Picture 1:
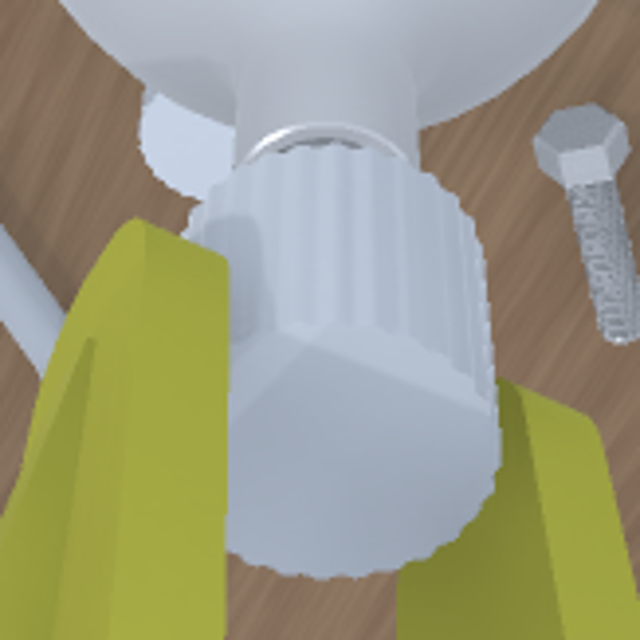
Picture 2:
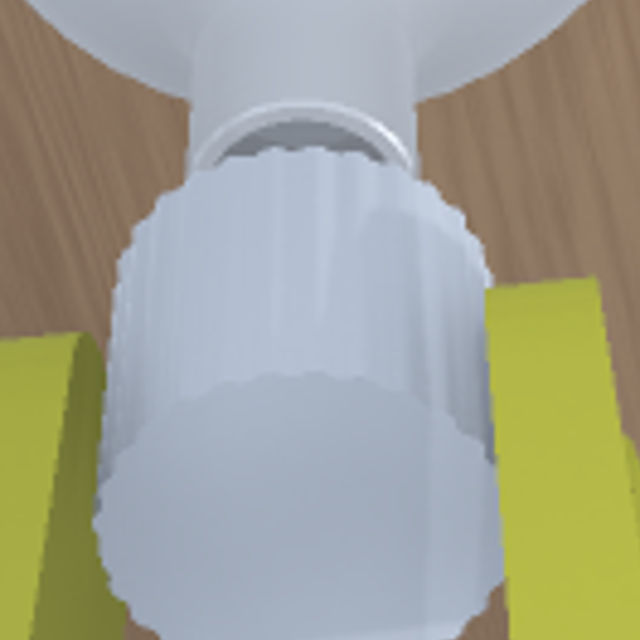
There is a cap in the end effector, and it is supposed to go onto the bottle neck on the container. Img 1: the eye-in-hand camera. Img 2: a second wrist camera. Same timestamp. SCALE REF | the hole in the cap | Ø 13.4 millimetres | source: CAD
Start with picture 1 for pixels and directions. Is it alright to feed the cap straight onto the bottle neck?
Yes. It's lined up and straight, so guide it straight on.
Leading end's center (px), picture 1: [329, 269]
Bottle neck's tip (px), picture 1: [326, 202]
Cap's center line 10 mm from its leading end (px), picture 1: [328, 389]
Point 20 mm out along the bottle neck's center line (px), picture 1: [324, 438]
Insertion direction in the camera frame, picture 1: [0.02, -0.46, 0.89]
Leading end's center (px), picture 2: [303, 298]
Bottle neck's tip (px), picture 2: [302, 199]
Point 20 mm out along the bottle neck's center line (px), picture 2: [301, 496]
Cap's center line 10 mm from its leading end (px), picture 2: [303, 451]
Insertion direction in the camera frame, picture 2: [0.02, -0.47, 0.88]
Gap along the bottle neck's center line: 6.8 mm
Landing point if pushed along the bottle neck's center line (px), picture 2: [304, 207]
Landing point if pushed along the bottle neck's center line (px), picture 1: [329, 196]
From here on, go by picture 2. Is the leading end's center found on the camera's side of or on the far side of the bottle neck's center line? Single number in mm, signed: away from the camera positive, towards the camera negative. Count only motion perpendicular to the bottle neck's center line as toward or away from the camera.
0.5
